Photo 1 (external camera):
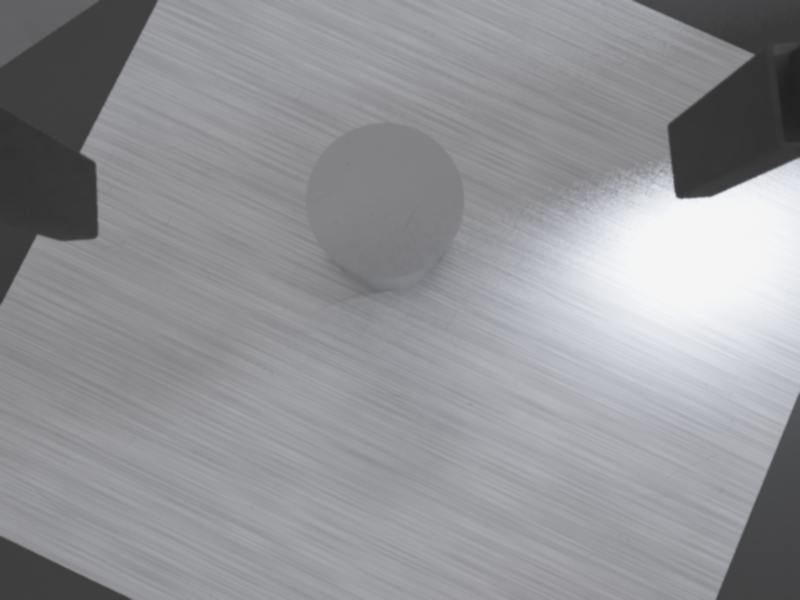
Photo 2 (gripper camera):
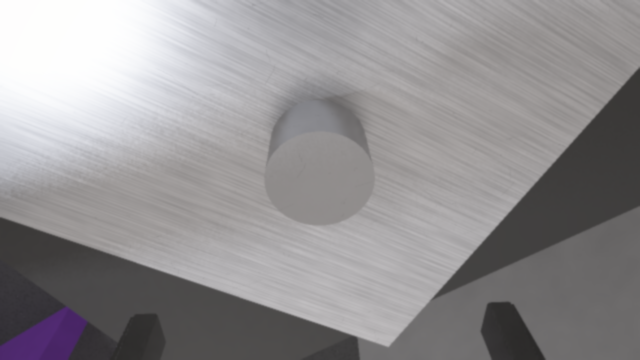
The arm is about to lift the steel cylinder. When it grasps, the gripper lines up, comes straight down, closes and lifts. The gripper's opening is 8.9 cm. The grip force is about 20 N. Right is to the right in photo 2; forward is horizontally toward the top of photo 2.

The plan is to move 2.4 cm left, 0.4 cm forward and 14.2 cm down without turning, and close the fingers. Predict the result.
A finger catches its edge, and pushes it aside.

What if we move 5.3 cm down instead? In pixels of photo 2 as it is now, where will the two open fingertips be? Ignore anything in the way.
(201, 213) and (436, 206)

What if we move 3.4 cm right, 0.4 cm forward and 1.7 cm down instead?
(288, 271) and (578, 261)

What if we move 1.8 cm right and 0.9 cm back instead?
(232, 348) and (539, 338)

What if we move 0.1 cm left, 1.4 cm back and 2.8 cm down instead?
(189, 289) and (446, 281)
